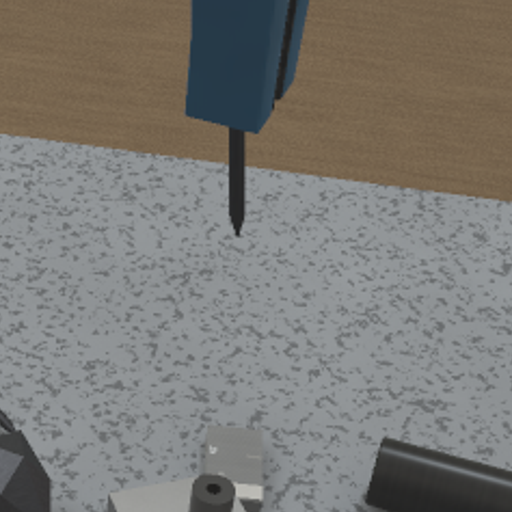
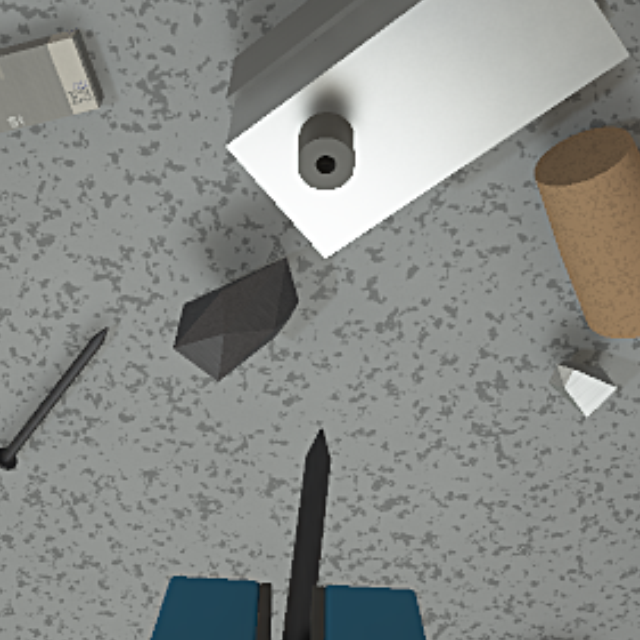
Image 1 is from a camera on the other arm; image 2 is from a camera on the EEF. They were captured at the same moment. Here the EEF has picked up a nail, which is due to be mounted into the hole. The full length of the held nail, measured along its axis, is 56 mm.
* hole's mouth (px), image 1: [213, 488]
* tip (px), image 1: [237, 236]
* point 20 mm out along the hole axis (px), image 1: [224, 425]
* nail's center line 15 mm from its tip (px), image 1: [237, 168]
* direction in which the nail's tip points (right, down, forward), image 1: [0.04, 0.84, 0.53]
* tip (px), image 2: [321, 429]
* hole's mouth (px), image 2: [325, 164]
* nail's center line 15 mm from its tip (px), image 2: [310, 525]
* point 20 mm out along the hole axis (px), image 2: [324, 218]
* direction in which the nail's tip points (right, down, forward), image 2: [0.13, -0.67, 0.73]
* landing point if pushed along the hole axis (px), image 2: [326, 182]
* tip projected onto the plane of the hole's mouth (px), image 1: [199, 485]
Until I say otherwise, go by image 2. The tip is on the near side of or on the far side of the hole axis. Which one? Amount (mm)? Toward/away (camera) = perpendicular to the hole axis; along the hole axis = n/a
far side, 3.4 mm
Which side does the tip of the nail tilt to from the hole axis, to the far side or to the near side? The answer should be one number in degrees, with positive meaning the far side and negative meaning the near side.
-9
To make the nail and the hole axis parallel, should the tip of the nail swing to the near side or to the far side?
far side
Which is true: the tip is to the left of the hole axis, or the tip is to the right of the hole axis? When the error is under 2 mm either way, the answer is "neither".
neither
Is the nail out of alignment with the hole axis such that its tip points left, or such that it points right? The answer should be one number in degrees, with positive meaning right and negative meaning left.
4
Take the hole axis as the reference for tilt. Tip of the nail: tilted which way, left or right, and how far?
4° to the right
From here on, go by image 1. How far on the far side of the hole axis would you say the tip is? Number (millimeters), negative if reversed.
0.4
